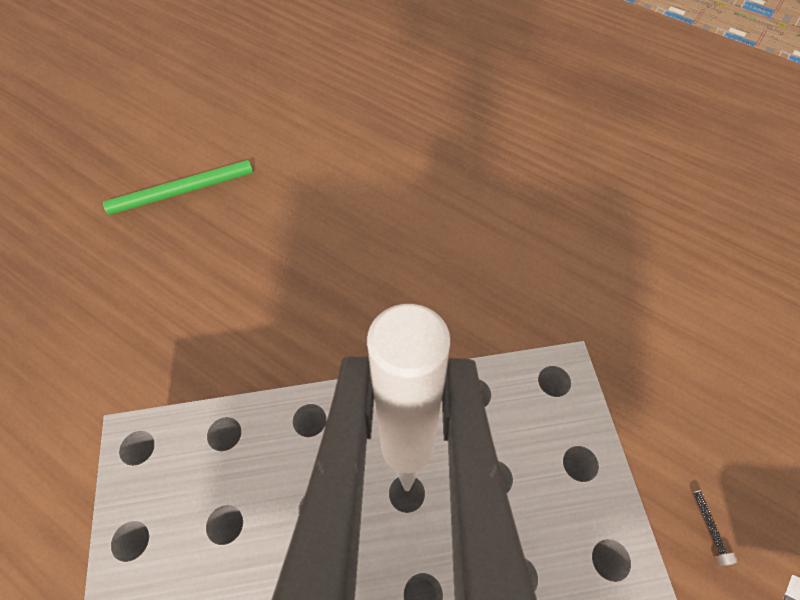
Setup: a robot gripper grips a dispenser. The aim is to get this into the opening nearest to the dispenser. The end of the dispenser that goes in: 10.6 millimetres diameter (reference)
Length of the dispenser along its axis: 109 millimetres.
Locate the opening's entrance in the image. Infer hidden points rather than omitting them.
(406, 493)

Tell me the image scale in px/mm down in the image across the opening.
3.1

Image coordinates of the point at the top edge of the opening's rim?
(406, 474)

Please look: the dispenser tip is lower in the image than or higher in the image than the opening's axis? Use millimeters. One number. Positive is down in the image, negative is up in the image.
-1.5

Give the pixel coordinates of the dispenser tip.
(407, 487)

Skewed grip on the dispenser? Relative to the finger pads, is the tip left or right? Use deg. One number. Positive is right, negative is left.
0

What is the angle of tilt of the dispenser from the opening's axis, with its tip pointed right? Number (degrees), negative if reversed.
0

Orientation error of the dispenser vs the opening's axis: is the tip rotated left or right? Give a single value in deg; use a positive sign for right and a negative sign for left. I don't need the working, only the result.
0

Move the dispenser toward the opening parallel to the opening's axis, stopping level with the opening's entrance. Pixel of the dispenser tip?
(407, 488)

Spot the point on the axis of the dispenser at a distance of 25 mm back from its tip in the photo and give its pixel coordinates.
(407, 468)

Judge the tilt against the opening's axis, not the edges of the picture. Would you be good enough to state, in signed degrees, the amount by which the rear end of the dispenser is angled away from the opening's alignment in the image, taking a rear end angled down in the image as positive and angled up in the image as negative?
-3°

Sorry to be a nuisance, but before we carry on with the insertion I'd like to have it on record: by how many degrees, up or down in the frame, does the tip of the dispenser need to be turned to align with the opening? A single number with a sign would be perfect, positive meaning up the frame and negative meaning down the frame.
+3°

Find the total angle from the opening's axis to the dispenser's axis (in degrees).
3
